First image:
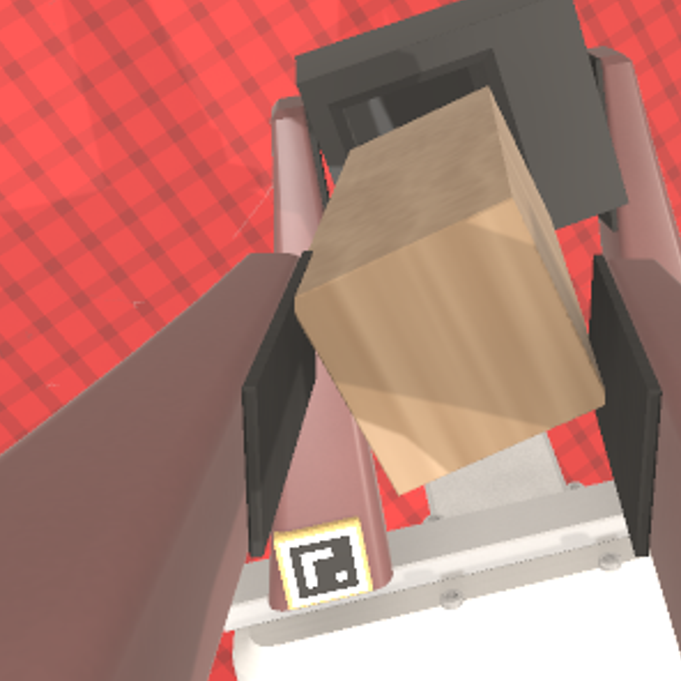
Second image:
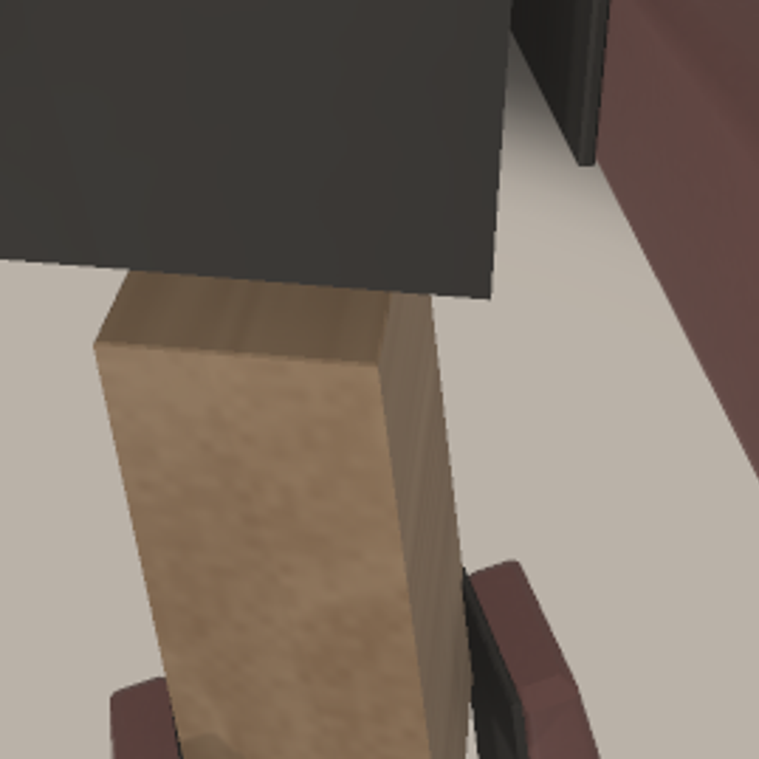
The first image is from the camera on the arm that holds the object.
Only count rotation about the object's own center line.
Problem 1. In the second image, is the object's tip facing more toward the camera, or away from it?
Toward
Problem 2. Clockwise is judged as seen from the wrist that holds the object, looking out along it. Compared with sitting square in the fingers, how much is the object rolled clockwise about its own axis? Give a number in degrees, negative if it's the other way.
-27
